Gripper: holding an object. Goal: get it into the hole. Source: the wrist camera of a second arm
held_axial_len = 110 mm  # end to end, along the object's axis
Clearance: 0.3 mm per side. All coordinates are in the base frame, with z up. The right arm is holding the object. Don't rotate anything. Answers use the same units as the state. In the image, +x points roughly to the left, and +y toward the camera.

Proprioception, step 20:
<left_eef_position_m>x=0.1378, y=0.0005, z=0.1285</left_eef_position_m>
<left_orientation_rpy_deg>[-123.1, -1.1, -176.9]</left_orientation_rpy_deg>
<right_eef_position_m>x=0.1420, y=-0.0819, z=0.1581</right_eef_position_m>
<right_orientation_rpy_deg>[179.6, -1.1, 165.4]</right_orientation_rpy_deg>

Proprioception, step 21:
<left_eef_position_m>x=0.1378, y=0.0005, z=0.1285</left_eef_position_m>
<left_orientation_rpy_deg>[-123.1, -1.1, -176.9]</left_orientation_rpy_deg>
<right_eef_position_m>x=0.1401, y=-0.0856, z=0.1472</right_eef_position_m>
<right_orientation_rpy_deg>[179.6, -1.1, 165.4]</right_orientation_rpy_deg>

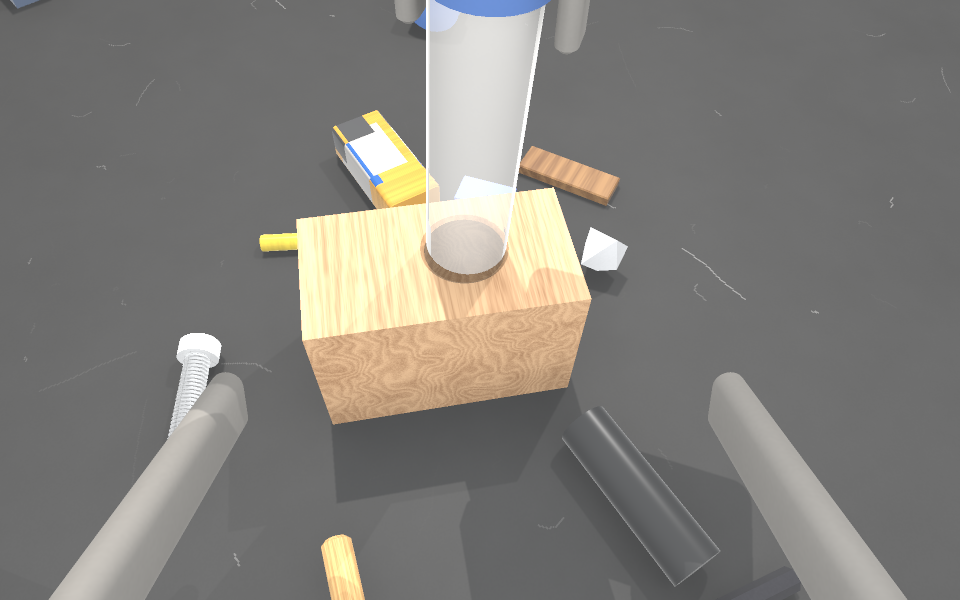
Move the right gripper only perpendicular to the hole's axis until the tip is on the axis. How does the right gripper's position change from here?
x=0.0007, y=-0.0010, z=0.0000
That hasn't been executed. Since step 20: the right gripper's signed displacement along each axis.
x=-0.0019, y=-0.0037, z=-0.0109
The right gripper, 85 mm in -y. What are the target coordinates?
x=0.1401, y=-0.1706, z=0.1472
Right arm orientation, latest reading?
[179.6, -1.1, 165.4]
